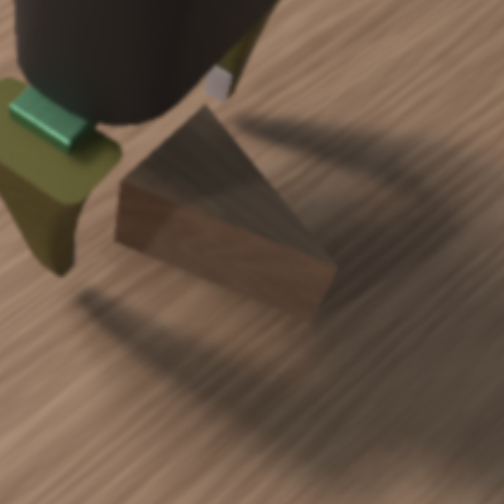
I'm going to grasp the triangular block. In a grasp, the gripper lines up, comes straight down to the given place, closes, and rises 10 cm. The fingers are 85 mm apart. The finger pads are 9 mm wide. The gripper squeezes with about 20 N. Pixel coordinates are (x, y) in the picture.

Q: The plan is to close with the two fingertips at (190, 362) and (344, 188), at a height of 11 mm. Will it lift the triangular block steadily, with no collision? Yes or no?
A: Yes
